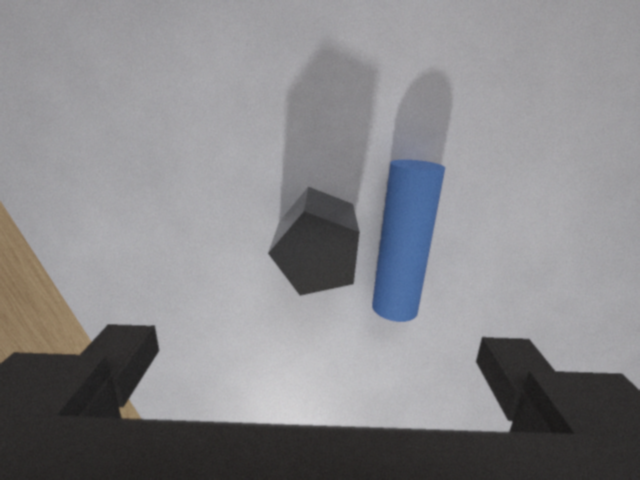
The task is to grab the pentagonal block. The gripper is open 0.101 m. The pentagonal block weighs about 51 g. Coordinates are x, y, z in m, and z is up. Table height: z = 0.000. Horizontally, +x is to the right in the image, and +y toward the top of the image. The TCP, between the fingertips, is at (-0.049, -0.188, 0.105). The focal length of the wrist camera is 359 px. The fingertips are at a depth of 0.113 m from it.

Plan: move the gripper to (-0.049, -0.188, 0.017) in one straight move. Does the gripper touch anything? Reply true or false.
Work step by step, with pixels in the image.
Path of the gripper's tip: (317, 343) to (321, 237)
Height above the table: 0.105 m to 0.017 m
After 0.079 m, a finger hits the rod at (420, 238).
Answer: true

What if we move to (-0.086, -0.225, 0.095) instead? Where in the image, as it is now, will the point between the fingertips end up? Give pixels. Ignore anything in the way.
(222, 403)

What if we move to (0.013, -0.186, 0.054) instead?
(461, 265)

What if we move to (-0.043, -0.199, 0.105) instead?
(338, 369)

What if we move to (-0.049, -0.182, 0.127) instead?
(315, 379)

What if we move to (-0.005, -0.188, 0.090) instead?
(443, 315)

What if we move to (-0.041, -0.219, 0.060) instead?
(337, 333)

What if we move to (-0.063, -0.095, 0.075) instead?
(273, 20)
